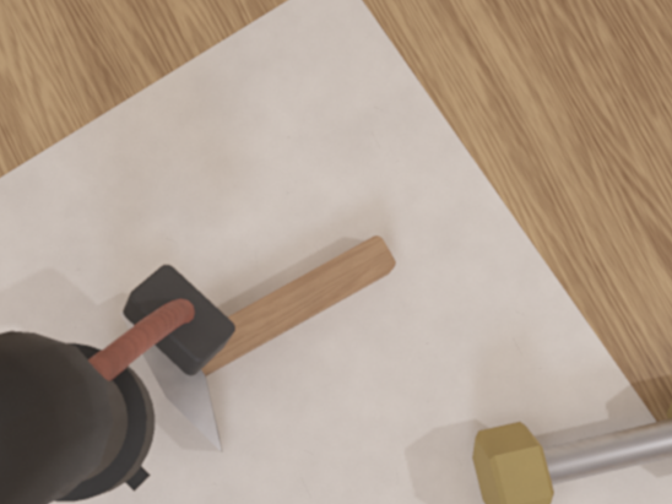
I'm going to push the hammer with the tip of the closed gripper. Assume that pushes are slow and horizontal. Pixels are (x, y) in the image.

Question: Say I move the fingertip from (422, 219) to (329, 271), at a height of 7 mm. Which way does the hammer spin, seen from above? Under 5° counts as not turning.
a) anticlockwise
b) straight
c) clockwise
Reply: b
